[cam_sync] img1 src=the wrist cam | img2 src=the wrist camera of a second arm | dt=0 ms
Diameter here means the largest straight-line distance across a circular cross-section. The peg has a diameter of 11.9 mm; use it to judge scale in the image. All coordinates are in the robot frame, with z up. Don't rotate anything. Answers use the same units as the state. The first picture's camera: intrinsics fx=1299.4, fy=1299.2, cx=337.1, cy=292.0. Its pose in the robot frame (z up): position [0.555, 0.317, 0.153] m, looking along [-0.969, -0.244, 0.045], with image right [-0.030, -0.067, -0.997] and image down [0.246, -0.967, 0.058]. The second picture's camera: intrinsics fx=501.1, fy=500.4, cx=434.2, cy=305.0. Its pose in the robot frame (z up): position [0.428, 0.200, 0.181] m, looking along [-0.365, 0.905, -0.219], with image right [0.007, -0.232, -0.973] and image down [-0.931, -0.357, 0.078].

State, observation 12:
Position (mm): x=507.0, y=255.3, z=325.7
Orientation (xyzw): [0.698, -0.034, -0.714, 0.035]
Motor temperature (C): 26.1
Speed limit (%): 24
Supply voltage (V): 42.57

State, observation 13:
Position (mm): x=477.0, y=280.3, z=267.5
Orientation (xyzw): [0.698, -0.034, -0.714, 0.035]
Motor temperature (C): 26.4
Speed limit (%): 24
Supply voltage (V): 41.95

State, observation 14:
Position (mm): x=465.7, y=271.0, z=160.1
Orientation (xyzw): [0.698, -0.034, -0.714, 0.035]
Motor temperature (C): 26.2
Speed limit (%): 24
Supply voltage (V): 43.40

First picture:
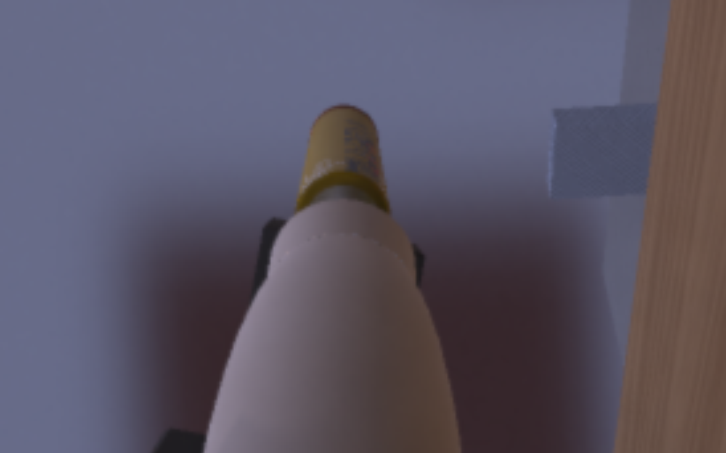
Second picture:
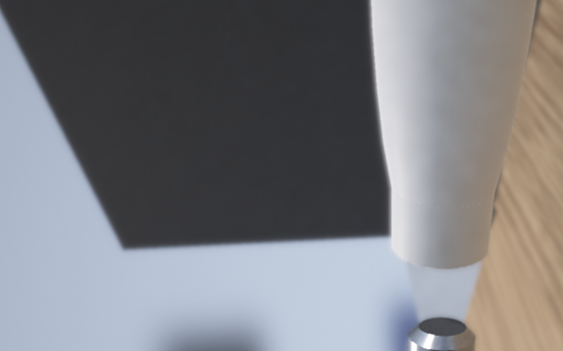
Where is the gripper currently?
x=465.7, y=271.0, z=160.1
